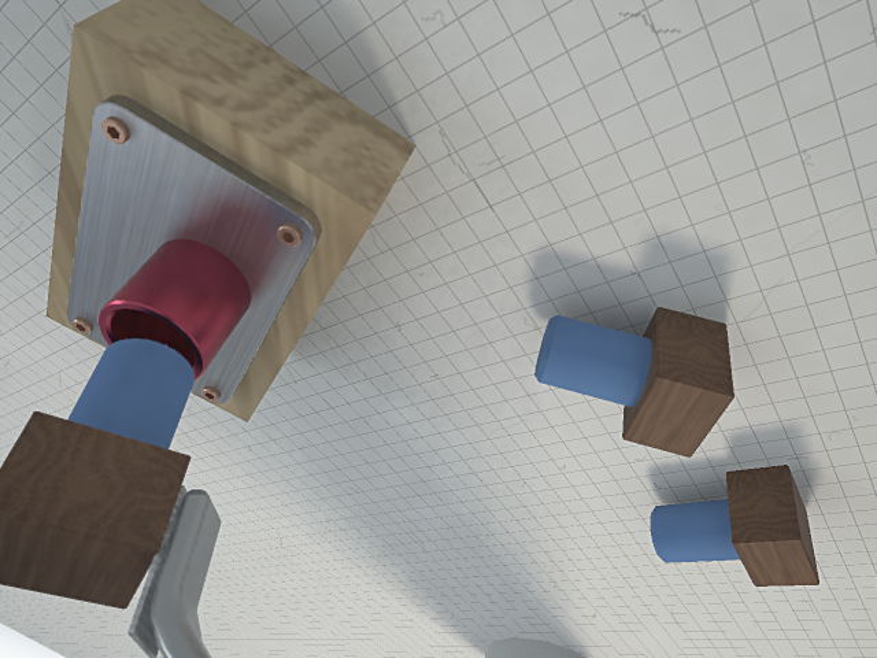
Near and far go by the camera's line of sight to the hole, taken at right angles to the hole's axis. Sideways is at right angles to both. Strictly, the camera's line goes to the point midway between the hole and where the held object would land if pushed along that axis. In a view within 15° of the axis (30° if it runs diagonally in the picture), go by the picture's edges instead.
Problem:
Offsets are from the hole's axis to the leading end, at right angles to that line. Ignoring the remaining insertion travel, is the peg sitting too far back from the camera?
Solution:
Yes.

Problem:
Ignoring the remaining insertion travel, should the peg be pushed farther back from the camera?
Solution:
No.

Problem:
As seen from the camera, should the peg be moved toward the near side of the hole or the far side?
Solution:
near

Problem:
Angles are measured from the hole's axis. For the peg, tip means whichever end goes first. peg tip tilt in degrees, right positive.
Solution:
-10

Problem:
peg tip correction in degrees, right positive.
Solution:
10

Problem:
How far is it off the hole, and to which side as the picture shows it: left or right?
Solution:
2.6 mm to the right

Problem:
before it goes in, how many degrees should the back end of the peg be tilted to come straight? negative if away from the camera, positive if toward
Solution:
-9°
